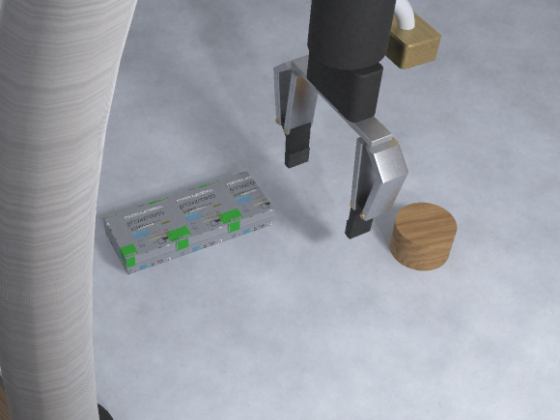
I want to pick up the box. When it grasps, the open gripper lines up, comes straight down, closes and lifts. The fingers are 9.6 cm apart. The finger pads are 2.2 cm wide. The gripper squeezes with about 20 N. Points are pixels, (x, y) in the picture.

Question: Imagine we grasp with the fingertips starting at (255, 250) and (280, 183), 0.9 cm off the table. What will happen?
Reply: It slips out as the fingers close.
